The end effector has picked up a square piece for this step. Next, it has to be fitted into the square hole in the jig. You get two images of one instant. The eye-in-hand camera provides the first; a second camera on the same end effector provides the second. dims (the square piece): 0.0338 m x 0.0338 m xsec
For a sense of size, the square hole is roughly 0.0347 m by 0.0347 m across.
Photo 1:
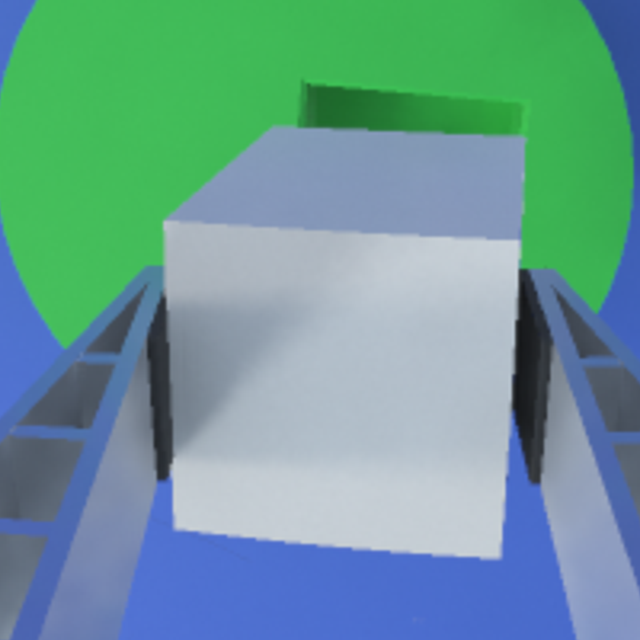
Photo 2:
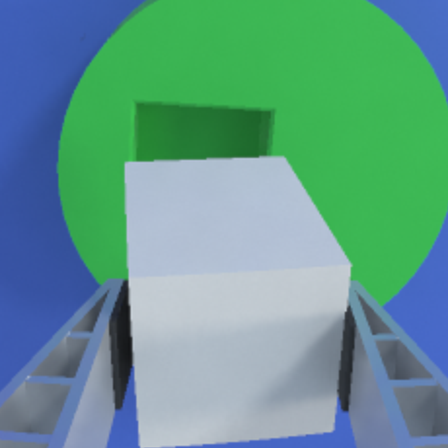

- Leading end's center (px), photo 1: (395, 253)
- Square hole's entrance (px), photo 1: (405, 198)
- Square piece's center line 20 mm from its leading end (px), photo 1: (375, 301)
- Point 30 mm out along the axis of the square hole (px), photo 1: (399, 263)
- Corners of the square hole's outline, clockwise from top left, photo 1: (306, 85), (523, 104), (499, 306), (292, 287)
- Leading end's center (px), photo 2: (205, 232)
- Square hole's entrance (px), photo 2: (199, 173)
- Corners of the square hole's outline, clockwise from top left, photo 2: (135, 104), (271, 112), (259, 237), (130, 231)
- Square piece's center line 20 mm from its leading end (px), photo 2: (216, 276)
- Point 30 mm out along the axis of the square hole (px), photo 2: (202, 214)
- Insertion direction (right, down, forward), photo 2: [-0.07, -0.29, 0.96]
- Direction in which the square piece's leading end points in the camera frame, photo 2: [-0.15, -0.34, 0.93]
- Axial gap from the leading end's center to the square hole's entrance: 34 mm
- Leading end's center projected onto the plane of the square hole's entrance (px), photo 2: (201, 182)
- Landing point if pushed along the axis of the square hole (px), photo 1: (402, 183)
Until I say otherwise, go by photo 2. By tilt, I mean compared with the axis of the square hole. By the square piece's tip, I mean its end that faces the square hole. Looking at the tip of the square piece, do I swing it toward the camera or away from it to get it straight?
Away
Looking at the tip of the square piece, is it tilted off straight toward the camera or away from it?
Toward
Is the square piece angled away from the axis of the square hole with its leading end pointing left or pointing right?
Left
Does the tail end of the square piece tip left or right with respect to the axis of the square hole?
Right
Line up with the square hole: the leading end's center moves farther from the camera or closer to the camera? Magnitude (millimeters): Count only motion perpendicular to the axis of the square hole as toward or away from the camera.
3 mm closer
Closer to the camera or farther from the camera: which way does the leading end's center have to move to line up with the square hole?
Closer
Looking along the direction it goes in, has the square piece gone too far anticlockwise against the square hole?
Yes
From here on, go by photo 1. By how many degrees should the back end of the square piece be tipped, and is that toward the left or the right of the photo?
4.8°, toward the right.
